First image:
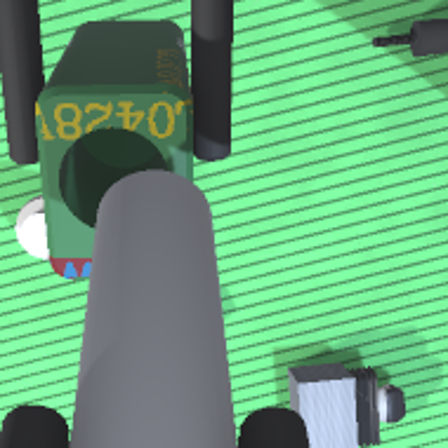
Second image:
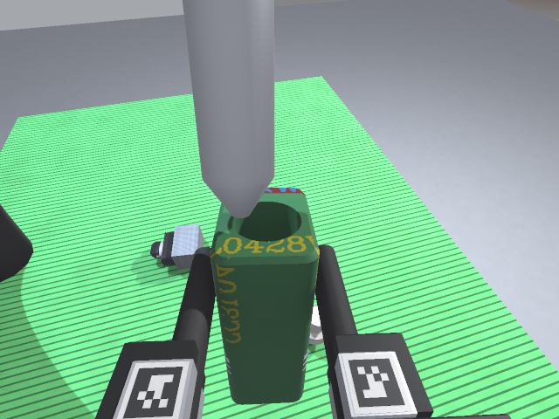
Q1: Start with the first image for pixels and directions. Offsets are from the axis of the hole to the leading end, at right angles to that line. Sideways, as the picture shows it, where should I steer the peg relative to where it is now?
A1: Further left

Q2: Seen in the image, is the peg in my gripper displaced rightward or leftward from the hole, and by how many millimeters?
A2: Rightward, 11 mm

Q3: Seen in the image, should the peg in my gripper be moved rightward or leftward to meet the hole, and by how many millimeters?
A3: Leftward, 11 mm

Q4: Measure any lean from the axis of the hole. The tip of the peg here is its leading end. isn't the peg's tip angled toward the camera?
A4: yes
